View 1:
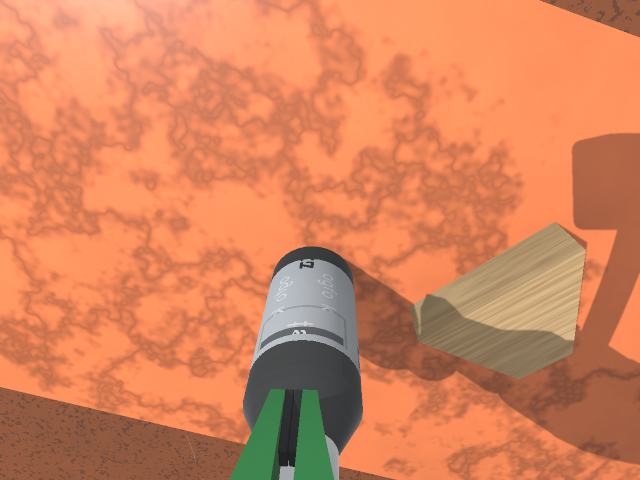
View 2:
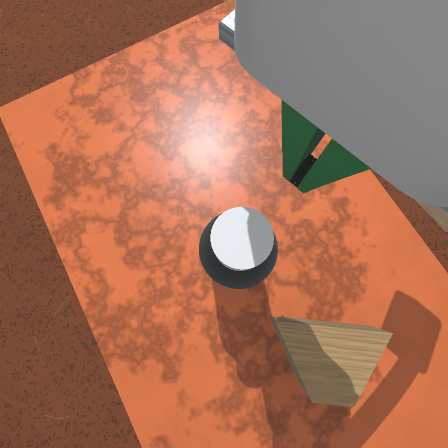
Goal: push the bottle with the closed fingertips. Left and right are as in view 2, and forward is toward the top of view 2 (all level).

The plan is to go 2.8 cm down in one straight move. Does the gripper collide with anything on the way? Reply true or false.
false
